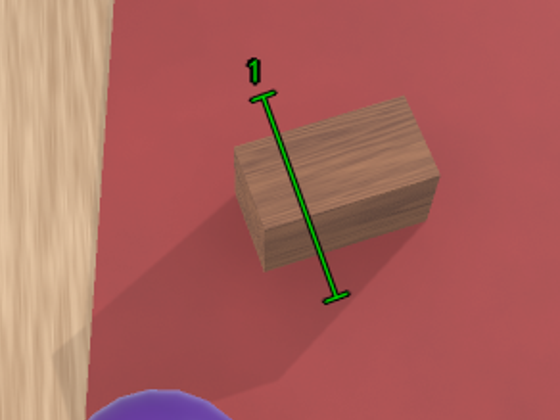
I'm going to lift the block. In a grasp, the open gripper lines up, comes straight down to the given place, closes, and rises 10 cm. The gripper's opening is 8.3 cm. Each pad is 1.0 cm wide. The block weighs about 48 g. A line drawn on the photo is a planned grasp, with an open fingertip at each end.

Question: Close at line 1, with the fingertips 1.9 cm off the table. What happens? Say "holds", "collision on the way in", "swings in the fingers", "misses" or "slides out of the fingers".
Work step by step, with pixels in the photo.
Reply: Open fingertips: [263, 96] and [336, 297]
Way in: clear.
The fingers overlap it by 1.9 cm from their tips.
Width at the pads: 3.2 cm
Once gripped, the pads press on it head-on.
Weight: about 48 g
Center of mass: [333, 185], 1.3 cm horizontally from the middle of where it's gripped
The pads can hold that.
Answer: holds
